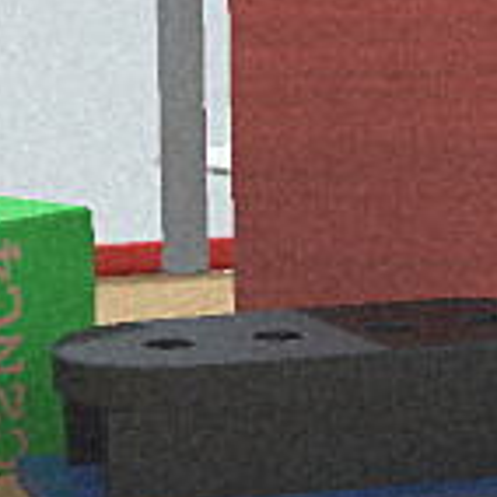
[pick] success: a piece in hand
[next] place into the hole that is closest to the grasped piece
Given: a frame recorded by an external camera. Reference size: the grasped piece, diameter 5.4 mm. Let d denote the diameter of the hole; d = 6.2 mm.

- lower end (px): (185, 271)
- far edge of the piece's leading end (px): (185, 267)
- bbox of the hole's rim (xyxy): [144, 338, 195, 348]
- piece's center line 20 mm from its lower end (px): (182, 100)
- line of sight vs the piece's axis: 80 deg
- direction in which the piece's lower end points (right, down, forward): [0.04, 0.96, 0.27]
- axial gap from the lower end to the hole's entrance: 8.6 mm
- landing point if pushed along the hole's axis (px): (187, 343)
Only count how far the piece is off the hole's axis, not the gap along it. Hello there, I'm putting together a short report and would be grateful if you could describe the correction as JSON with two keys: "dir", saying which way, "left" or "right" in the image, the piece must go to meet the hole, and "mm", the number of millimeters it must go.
{"dir": "left", "mm": 2.1}
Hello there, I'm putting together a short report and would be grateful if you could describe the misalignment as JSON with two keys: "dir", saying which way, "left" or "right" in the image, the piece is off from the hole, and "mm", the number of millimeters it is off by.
{"dir": "right", "mm": 2.1}
